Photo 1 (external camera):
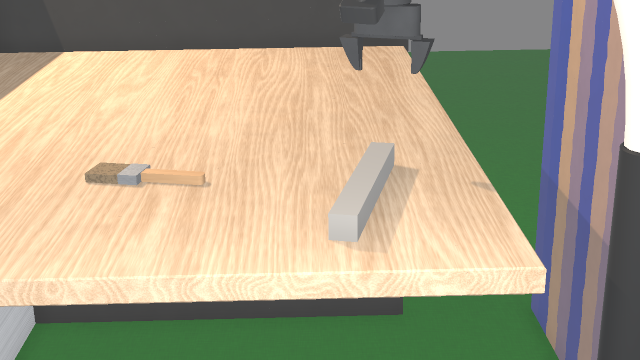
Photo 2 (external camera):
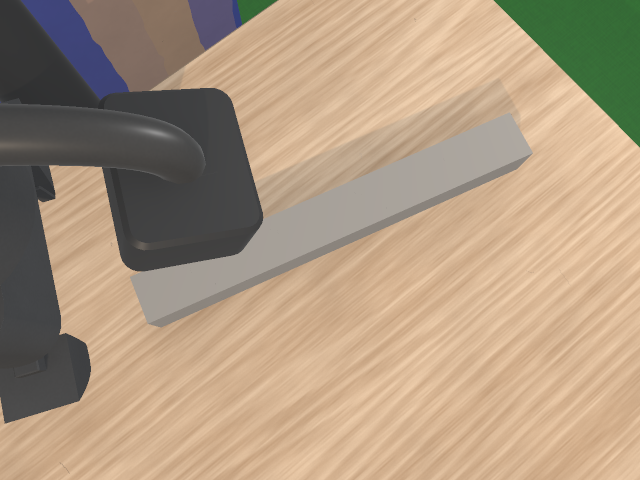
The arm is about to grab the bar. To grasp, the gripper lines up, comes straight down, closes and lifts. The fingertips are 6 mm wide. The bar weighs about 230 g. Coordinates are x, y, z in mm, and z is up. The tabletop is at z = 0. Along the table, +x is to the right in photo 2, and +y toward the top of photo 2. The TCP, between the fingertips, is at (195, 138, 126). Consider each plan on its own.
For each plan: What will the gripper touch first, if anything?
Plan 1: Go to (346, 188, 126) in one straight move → Nothing
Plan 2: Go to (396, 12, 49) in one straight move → Nothing
